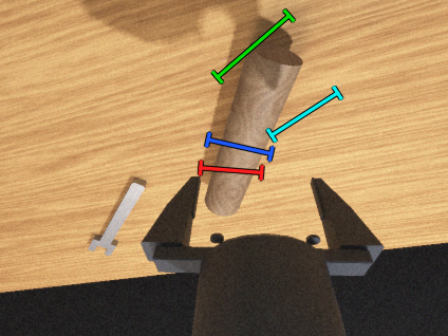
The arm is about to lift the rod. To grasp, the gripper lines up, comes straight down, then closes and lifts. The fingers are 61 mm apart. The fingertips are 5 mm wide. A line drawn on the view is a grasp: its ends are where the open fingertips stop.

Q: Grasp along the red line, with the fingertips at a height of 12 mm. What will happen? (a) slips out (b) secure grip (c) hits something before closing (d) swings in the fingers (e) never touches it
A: b
